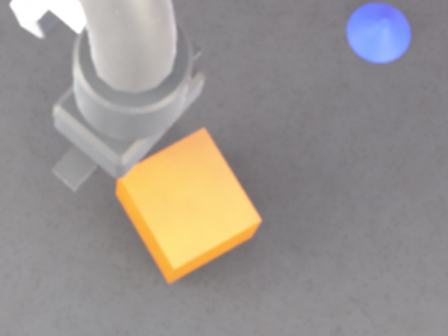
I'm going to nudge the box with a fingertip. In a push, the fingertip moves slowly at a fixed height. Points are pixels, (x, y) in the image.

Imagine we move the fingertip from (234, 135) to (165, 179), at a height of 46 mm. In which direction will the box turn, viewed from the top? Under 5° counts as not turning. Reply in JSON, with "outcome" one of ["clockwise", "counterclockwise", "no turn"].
{"outcome": "counterclockwise"}
